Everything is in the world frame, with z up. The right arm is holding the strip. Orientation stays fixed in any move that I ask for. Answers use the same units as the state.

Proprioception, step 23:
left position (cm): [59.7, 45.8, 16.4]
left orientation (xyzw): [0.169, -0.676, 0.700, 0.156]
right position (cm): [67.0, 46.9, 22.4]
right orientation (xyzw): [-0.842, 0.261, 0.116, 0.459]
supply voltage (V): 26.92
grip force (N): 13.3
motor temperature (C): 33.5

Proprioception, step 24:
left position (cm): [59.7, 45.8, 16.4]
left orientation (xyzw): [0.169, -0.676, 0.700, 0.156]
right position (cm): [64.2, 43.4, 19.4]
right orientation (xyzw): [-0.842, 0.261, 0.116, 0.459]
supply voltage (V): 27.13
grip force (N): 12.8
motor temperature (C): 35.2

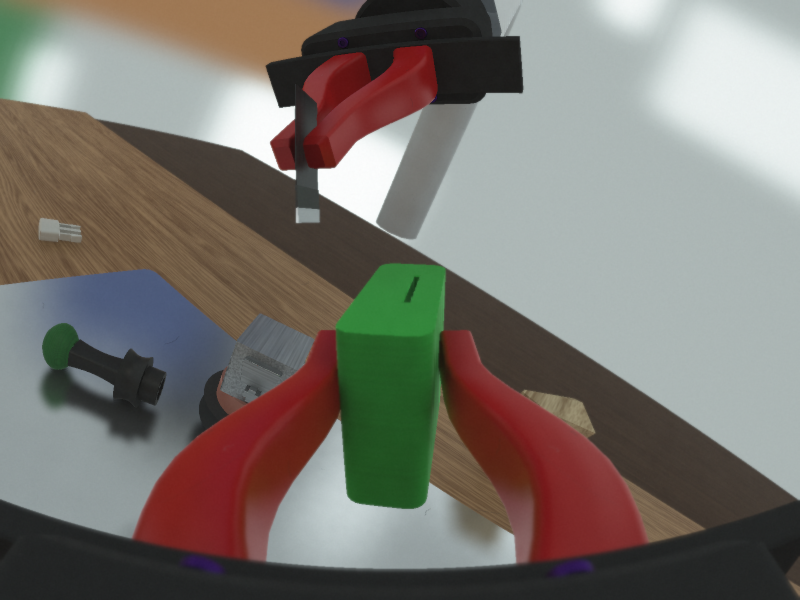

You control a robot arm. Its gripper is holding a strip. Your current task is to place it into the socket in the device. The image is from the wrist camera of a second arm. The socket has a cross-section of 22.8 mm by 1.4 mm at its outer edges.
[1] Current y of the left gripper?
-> 45.8

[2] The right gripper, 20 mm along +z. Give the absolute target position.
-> [64.2, 43.4, 21.4]
